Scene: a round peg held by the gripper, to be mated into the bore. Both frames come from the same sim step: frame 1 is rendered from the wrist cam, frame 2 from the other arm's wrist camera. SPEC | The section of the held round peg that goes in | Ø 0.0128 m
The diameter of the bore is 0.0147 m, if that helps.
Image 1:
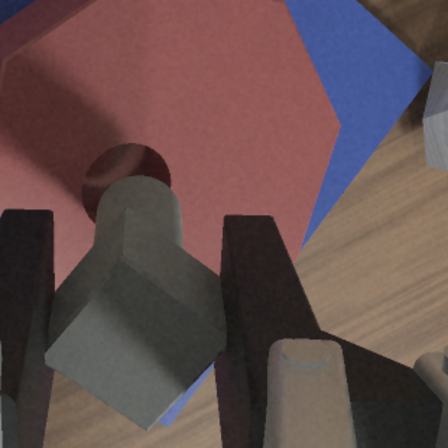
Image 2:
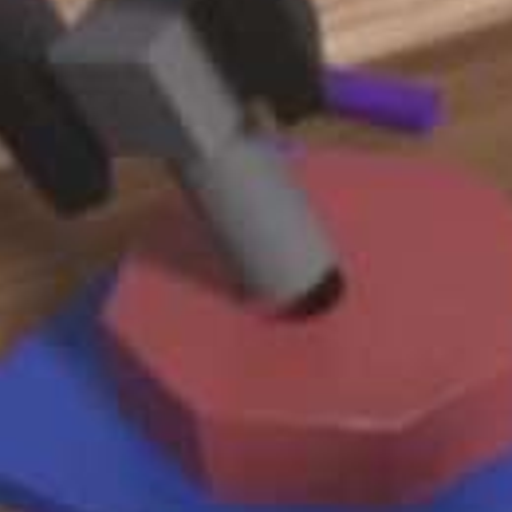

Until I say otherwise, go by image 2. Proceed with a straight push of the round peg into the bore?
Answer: Not yet. Swing the round peg's tail end 21° right, pivoting on its tip. Move the round peg 2.4 mm to the far side. Then push it straight in.

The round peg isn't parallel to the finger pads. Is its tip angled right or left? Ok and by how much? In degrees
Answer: 0°
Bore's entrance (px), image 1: (127, 189)
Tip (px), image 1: (139, 215)
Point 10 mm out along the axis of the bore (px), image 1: (150, 211)
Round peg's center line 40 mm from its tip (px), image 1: (136, 342)
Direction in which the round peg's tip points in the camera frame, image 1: [0.00, -0.47, 0.88]
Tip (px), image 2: (287, 267)
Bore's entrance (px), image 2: (289, 288)
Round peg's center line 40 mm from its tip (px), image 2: (138, 20)
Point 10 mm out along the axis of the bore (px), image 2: (283, 226)
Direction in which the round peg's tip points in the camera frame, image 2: [0.37, 0.68, 0.63]
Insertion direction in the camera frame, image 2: [0.02, 0.78, 0.63]
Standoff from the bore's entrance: 5.3 mm
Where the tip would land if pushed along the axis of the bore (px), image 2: (290, 299)
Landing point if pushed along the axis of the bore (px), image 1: (127, 203)

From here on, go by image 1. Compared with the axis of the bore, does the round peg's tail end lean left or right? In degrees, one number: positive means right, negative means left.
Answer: -21

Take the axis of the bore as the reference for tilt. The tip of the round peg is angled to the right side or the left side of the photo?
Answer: It is angled to the right side.
